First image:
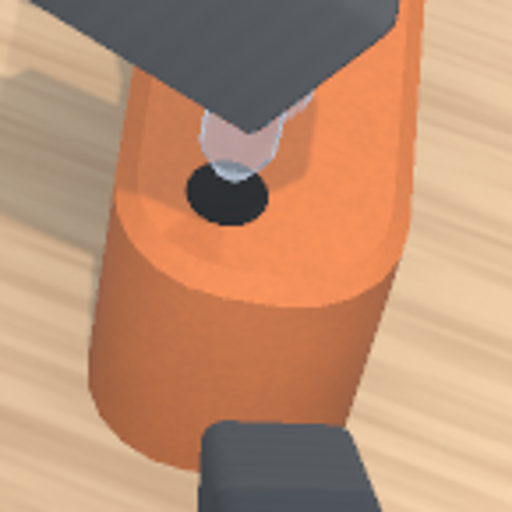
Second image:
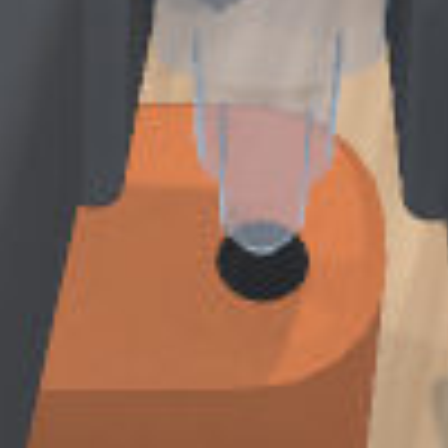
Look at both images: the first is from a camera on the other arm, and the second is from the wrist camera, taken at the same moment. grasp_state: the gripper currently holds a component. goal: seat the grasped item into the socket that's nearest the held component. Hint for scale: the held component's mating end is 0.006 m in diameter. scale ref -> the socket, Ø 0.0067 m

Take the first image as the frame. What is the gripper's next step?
It's lined up and straight, so push it straight in.
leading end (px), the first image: (233, 165)
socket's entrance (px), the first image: (227, 193)
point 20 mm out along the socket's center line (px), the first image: (264, 23)
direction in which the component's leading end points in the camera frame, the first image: [-0.08, 0.58, 0.81]
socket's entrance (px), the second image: (262, 260)
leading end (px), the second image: (261, 234)
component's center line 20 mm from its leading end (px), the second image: (268, 56)
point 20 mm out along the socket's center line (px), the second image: (268, 89)
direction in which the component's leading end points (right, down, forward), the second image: [-0.03, 0.74, 0.67]
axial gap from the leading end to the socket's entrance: 3 mm
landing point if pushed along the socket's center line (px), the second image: (260, 260)
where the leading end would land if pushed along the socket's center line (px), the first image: (227, 191)
